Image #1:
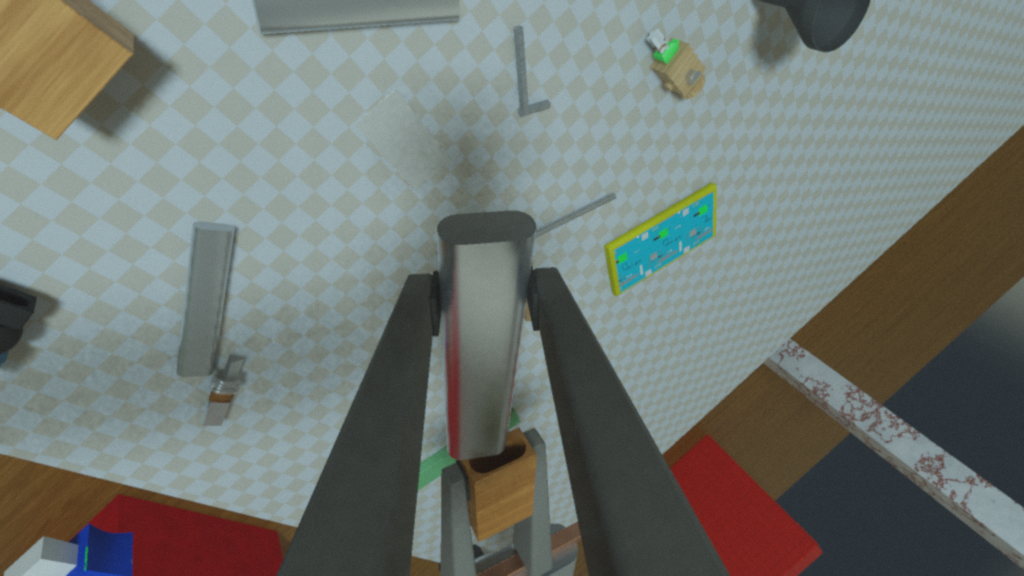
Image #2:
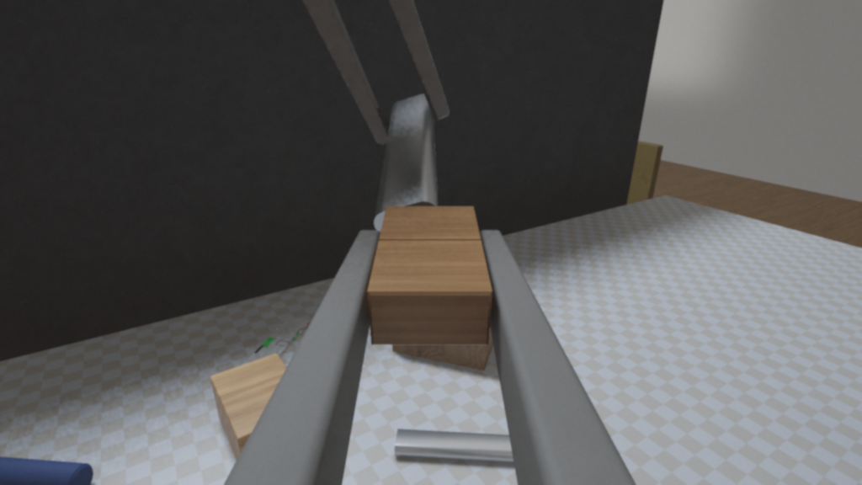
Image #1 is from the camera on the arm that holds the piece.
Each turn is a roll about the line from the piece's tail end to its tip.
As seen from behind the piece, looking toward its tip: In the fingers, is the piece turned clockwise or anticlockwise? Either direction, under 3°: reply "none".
Anticlockwise
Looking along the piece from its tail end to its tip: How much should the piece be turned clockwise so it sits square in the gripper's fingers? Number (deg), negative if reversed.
+6.2
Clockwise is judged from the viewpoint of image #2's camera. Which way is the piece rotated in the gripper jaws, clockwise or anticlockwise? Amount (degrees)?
Clockwise, 6.2°
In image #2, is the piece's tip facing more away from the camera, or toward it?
Toward
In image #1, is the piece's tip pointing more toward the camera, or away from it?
Away
